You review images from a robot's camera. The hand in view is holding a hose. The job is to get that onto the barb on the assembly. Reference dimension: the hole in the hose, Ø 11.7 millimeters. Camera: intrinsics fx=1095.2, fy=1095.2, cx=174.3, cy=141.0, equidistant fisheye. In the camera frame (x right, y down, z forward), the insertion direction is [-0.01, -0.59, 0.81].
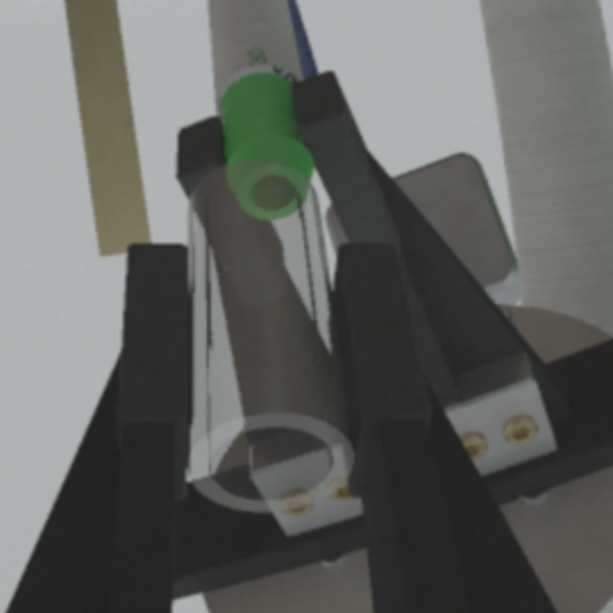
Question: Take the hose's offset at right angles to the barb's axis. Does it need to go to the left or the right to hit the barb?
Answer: right
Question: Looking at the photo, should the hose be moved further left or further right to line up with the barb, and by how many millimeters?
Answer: Further right, 2.6 mm
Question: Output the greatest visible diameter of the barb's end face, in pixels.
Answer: 71
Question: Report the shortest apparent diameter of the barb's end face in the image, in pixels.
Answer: 54
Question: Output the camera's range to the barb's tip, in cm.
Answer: 13.6 cm
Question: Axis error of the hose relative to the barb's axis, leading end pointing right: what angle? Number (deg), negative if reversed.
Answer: 1
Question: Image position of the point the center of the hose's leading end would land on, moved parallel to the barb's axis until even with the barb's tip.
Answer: [250, 176]
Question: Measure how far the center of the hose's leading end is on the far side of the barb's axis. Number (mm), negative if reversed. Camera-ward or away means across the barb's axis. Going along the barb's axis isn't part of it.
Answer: -3.0
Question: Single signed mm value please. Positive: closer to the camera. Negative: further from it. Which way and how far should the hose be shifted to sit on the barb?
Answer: -3.0
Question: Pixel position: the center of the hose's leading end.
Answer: [253, 209]
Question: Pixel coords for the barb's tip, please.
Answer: [273, 193]
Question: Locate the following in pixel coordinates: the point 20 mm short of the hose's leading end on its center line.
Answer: [262, 332]
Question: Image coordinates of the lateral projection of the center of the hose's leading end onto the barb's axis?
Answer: [277, 226]
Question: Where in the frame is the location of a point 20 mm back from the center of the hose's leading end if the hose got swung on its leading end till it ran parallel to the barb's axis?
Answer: [266, 332]
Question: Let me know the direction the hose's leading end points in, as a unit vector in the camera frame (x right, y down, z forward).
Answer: [0.01, -0.59, 0.81]
